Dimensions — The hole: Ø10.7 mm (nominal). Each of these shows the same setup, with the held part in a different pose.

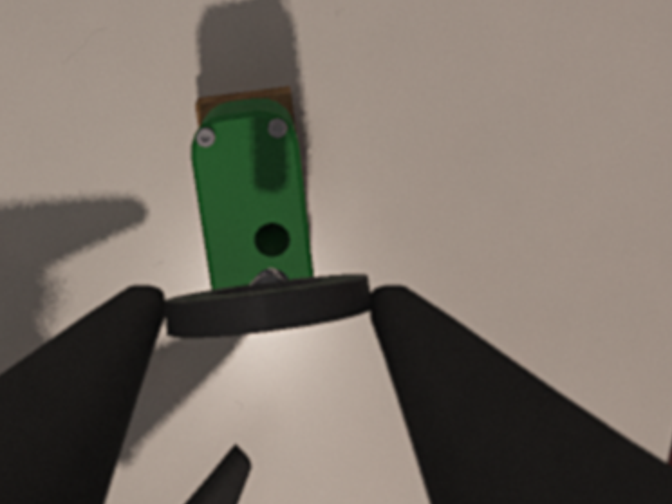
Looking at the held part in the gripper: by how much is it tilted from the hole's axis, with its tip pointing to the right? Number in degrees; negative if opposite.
+1

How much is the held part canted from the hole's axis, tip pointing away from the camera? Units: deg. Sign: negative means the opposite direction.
+20

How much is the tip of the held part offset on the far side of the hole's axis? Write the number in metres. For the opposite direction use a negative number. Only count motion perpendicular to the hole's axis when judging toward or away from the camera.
+0.0039
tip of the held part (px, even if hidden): (272, 287)
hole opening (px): (272, 239)
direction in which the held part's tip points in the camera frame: [0.02, 0.15, 0.99]

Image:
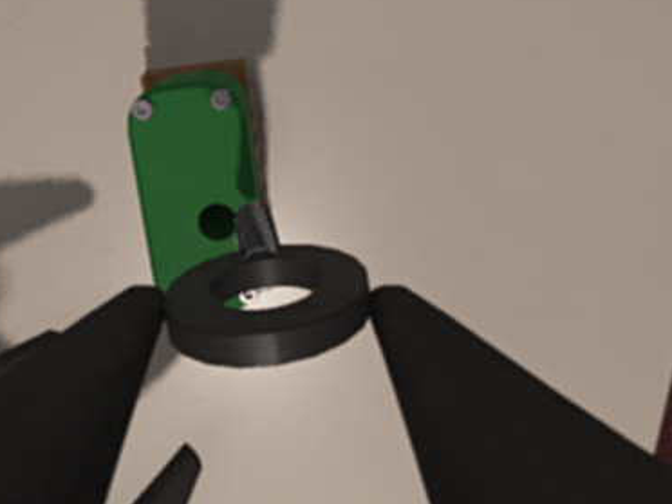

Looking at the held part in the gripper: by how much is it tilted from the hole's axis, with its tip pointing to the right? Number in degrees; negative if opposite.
-4

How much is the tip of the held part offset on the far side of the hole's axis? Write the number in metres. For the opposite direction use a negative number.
-0.0051
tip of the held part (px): (253, 219)
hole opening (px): (217, 222)
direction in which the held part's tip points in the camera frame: [-0.07, -0.21, 0.98]

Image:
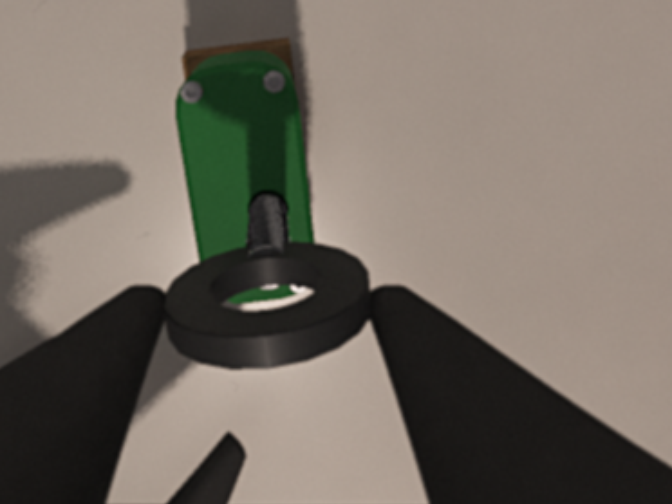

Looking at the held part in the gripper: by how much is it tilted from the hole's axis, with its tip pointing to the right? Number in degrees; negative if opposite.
0

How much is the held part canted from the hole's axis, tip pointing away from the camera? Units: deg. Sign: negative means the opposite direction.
0

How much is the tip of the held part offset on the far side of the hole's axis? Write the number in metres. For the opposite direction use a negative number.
0.0000
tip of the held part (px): (268, 212)
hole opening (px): (268, 209)
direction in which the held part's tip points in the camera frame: [0.00, -0.24, 0.97]

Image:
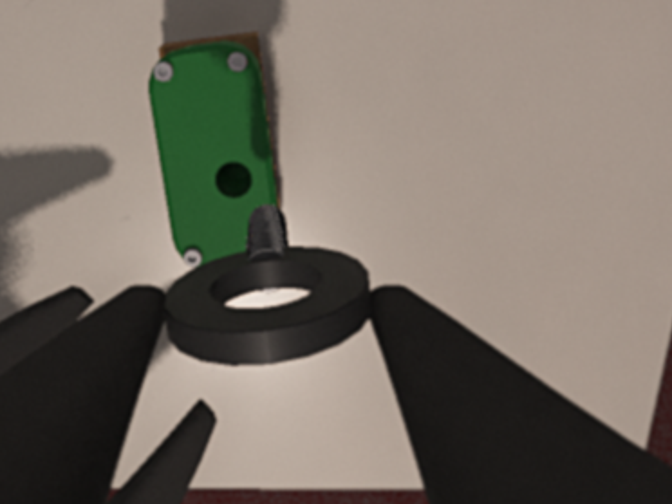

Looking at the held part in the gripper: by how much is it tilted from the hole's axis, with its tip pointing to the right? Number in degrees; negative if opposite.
0

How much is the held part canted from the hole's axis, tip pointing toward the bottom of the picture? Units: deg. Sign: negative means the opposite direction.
0

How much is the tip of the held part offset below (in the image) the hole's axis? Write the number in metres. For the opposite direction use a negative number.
+0.0063
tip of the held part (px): (267, 222)
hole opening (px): (233, 180)
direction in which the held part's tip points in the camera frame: [0.00, -0.19, 0.98]

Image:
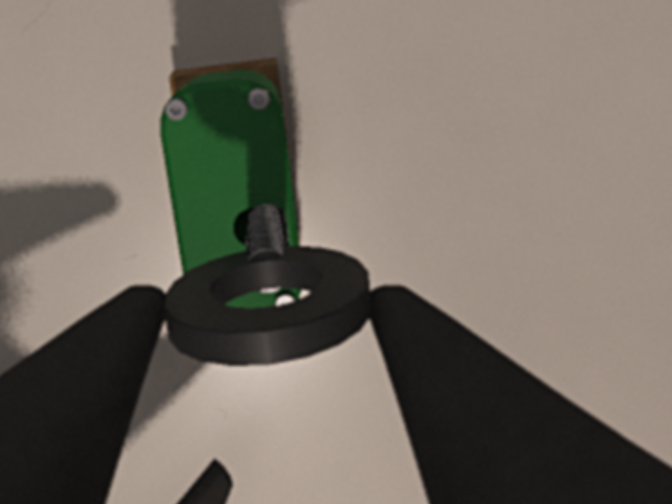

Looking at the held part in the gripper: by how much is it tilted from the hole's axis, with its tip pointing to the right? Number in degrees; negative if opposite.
0

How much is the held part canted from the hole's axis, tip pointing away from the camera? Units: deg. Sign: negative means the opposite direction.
0

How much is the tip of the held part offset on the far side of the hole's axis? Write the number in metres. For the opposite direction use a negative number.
-0.0019
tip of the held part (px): (267, 221)
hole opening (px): (253, 227)
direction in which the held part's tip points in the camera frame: [0.00, -0.19, 0.98]

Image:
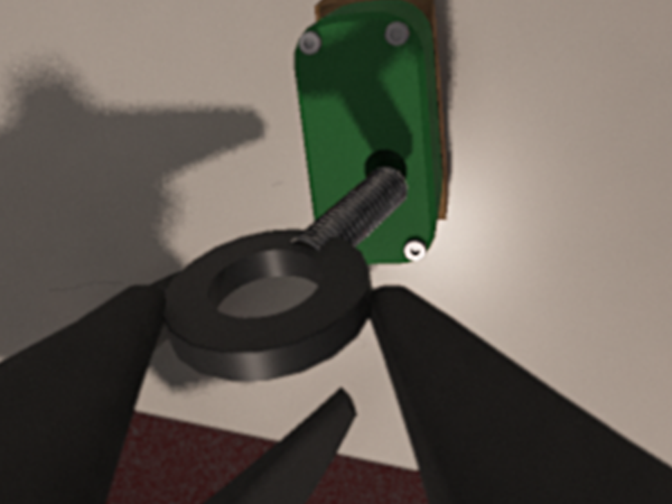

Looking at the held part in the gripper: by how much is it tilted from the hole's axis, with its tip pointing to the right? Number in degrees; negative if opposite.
+18

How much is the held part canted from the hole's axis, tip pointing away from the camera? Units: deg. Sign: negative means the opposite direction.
-15

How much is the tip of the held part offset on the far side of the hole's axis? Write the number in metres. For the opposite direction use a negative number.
+0.0002
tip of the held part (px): (389, 185)
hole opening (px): (385, 169)
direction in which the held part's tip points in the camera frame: [0.61, -0.40, 0.68]

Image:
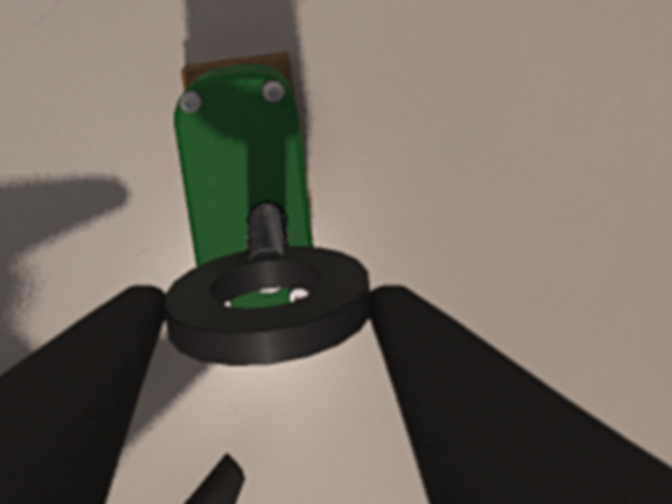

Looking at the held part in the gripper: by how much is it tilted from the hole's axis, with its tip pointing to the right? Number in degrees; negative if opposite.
0

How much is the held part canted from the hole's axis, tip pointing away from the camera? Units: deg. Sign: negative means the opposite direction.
0

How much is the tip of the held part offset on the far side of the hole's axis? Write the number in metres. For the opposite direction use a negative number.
0.0000
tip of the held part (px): (267, 221)
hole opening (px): (267, 221)
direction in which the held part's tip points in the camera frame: [0.00, -0.19, 0.98]

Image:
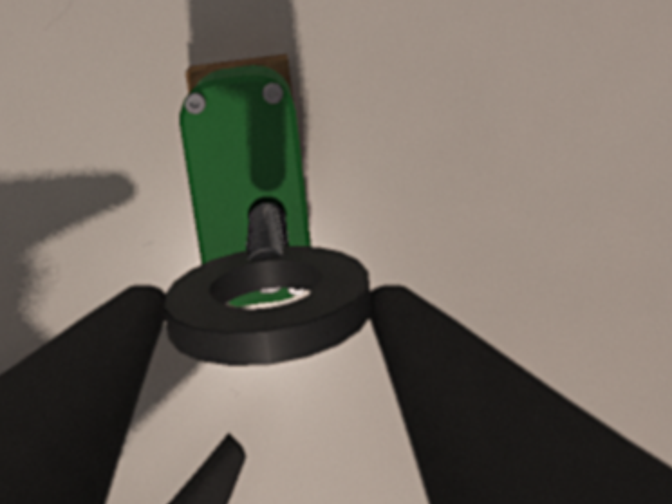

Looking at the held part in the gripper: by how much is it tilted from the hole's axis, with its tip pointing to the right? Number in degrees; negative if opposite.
0

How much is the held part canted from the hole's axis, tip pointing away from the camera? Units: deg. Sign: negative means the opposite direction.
+1

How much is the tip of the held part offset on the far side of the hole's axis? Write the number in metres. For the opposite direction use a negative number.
-0.0018
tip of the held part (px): (267, 221)
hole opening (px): (267, 214)
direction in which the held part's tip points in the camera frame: [0.00, -0.19, 0.98]
